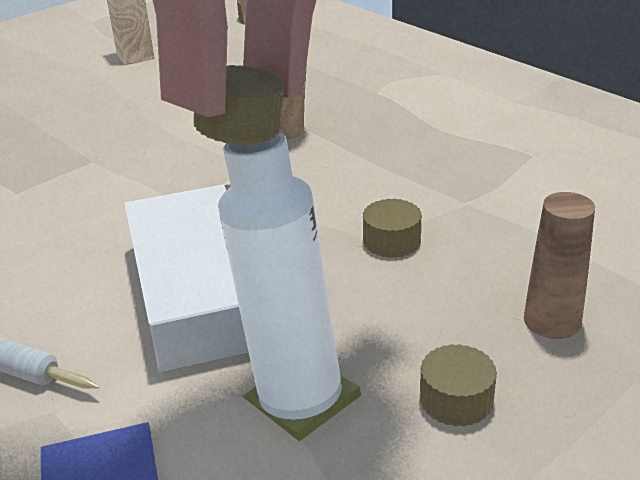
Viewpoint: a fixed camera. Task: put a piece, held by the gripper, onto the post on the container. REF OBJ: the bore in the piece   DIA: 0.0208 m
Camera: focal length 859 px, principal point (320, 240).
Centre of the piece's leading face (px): (236, 125)
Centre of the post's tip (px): (254, 142)
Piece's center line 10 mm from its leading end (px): (239, 94)
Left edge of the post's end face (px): (222, 148)
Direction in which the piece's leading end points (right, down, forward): [-0.12, 0.85, 0.52]
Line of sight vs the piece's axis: 66 deg
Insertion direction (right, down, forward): [0.13, 0.86, 0.48]
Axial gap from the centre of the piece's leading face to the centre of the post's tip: 5.7 mm
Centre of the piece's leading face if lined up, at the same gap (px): (251, 124)
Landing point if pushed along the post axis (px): (240, 143)

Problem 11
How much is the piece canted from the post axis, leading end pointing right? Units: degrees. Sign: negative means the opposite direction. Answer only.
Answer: -14

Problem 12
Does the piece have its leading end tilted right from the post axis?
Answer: No

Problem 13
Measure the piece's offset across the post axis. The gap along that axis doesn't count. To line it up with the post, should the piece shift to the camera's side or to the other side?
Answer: the camera's side

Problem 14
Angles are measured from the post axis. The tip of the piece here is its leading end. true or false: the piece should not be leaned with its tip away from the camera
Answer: true

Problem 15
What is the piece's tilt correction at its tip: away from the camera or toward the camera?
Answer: The tip needs 5° toward the camera.
